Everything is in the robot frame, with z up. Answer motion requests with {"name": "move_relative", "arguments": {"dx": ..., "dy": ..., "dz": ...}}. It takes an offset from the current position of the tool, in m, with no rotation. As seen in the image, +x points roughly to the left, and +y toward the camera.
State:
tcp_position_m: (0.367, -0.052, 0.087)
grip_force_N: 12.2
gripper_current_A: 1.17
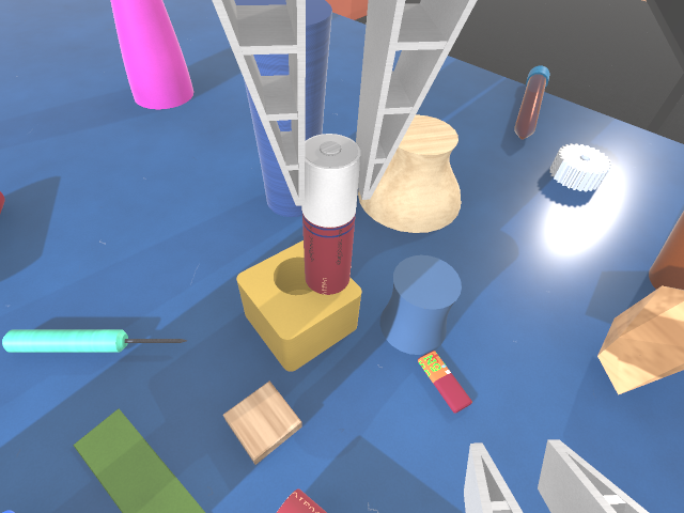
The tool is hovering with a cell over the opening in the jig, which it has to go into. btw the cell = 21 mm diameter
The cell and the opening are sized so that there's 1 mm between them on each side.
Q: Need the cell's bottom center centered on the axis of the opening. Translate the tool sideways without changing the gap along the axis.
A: {"name": "move_relative", "arguments": {"dx": 0.014, "dy": -0.004, "dz": 0.000}}
